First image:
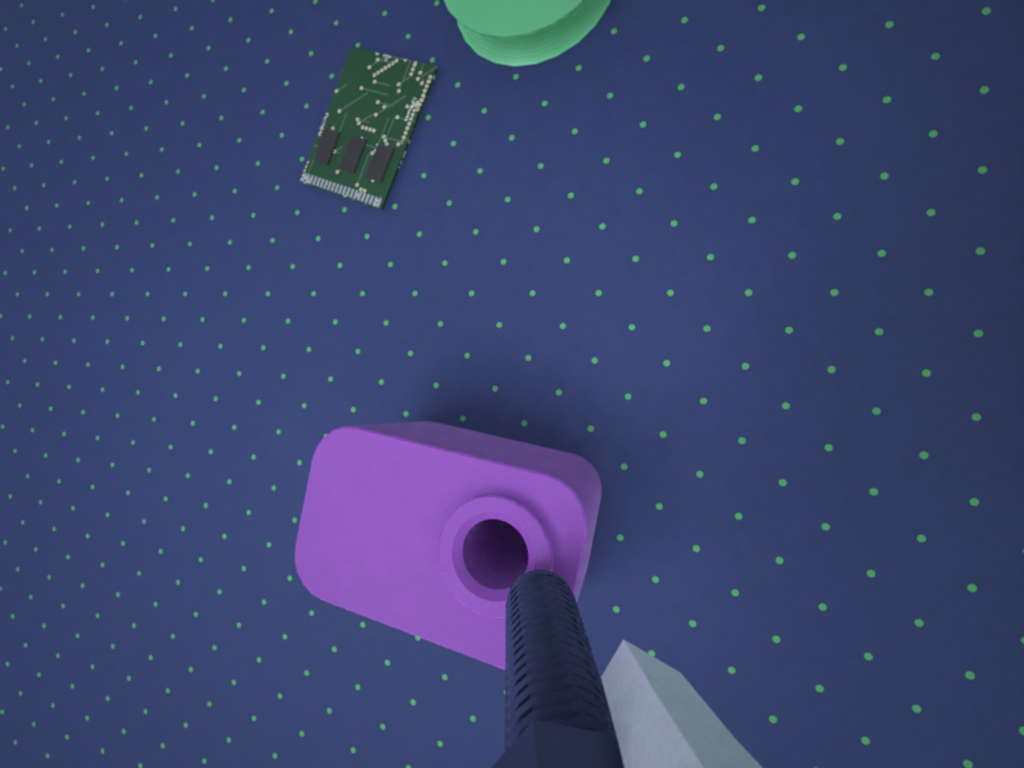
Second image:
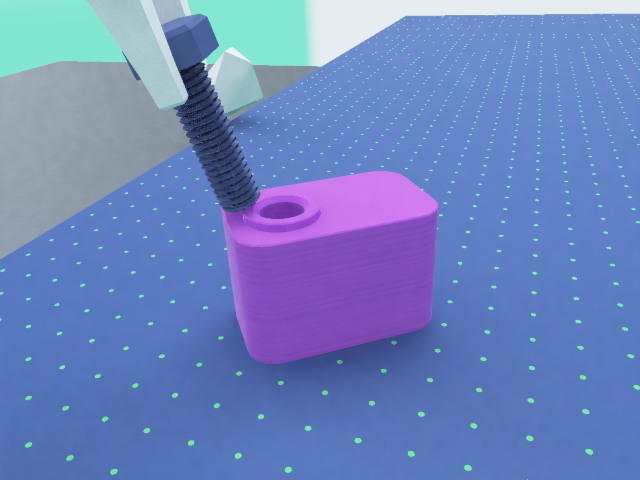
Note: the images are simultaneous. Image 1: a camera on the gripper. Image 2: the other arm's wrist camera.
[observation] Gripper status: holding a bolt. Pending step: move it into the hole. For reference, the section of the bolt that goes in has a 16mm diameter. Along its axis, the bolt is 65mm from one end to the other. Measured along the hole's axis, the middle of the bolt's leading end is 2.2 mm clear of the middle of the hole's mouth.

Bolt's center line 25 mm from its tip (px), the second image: (214, 141)

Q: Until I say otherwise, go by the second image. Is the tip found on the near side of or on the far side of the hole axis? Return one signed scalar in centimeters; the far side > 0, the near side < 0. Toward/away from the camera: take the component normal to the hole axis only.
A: 0.35
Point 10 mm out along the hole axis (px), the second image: (279, 181)

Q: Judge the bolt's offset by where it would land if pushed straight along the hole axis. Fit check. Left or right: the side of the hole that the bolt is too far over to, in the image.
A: Left
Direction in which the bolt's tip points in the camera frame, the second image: [0.31, 0.80, 0.52]
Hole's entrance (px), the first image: (492, 556)
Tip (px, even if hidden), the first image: (540, 602)
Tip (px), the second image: (241, 201)
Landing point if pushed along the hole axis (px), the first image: (542, 598)
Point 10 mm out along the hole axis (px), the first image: (478, 571)

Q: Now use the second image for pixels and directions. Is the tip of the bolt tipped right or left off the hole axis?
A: Right

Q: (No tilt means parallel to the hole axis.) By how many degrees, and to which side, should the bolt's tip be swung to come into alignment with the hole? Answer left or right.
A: 16 degrees, left
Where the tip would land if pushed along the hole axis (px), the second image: (242, 206)

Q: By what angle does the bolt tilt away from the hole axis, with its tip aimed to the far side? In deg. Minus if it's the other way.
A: 3

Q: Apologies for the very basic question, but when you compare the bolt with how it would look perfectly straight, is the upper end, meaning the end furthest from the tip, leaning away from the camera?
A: No
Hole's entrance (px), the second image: (281, 206)
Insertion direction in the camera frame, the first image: [0.27, 0.06, 0.96]
